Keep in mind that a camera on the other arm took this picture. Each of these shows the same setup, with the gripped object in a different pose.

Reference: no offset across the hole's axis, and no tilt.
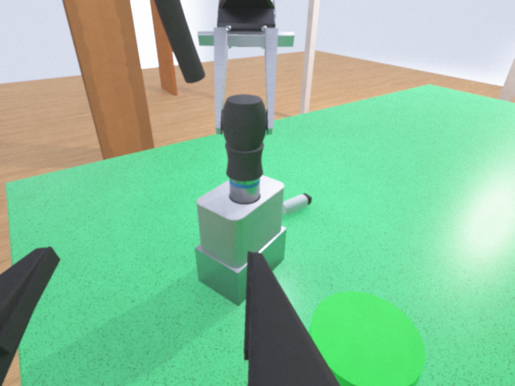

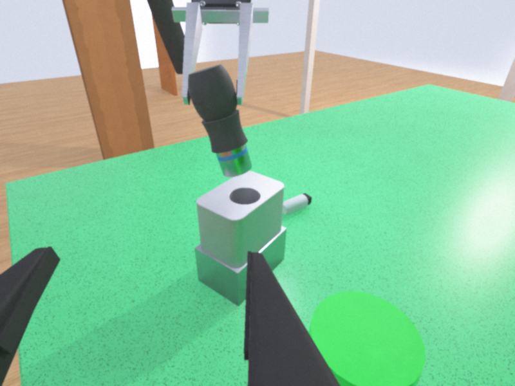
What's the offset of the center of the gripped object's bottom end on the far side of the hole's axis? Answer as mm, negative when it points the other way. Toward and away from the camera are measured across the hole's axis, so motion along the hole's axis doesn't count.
6
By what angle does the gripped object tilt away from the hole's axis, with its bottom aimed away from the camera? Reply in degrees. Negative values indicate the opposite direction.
-7
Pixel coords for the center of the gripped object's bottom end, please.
(237, 170)
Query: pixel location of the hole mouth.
(244, 195)
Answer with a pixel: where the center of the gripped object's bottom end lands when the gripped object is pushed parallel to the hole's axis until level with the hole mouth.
(238, 192)

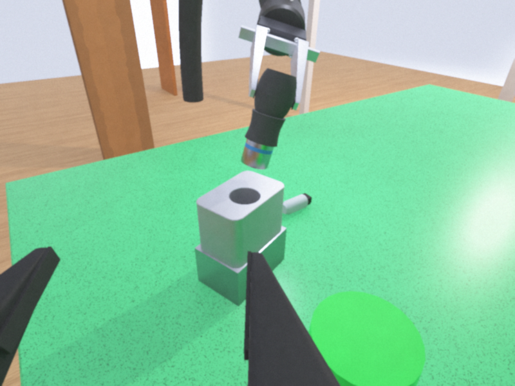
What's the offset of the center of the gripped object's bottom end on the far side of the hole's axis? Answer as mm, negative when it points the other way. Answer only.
33
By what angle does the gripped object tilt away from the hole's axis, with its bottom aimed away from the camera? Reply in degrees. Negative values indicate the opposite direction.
-11
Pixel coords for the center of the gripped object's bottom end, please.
(253, 164)
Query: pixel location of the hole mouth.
(244, 195)
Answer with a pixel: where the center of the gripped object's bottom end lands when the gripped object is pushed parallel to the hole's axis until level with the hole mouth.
(253, 177)

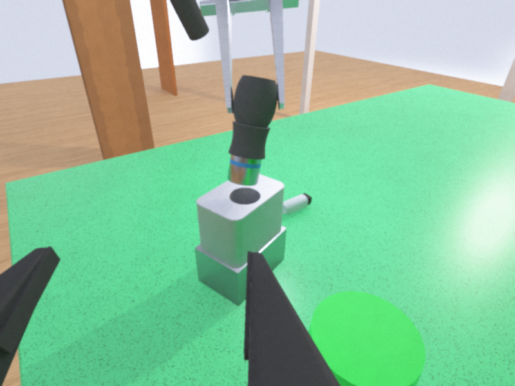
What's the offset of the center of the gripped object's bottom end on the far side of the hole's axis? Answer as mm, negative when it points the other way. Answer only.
0
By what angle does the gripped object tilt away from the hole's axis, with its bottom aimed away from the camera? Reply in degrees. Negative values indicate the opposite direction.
-15
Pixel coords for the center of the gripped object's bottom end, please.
(242, 181)
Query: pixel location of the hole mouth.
(244, 195)
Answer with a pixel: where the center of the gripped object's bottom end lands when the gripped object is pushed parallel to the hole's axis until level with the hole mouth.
(242, 195)

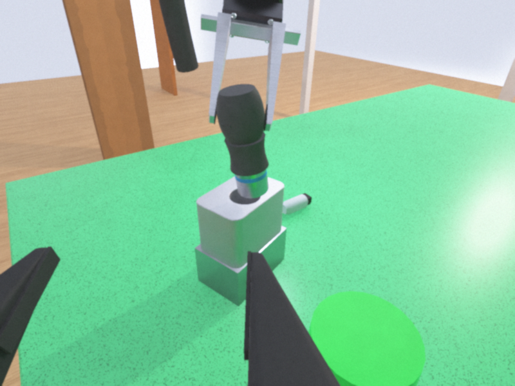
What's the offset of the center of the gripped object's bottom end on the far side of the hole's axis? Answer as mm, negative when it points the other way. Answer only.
-7
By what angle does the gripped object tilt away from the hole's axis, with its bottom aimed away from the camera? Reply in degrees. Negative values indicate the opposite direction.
2
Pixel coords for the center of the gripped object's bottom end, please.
(253, 189)
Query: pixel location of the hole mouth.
(244, 195)
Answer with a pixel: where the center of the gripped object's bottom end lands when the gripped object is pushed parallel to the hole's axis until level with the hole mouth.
(253, 200)

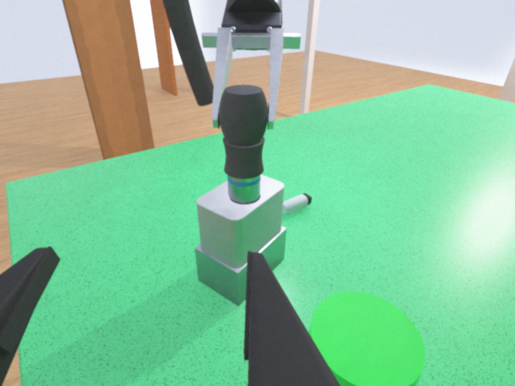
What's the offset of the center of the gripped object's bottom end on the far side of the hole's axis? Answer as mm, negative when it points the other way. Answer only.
-15
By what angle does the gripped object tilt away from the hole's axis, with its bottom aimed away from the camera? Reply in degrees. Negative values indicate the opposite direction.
0
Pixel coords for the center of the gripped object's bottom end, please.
(244, 194)
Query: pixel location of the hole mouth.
(244, 195)
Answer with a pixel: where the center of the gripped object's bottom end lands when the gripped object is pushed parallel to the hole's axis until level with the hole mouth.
(244, 205)

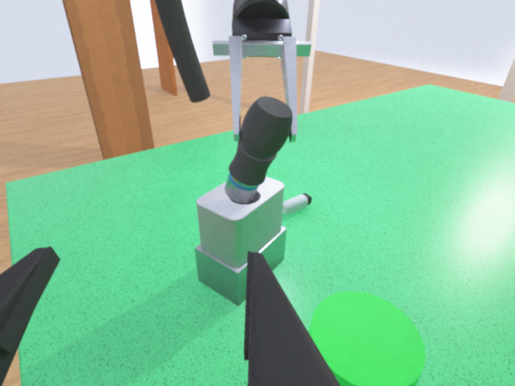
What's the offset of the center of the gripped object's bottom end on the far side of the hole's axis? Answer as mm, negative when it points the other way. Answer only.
-4
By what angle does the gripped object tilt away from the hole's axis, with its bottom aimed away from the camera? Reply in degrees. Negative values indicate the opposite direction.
12
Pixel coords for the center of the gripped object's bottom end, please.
(238, 192)
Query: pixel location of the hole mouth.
(244, 195)
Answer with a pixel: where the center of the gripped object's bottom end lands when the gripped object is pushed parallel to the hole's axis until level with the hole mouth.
(239, 198)
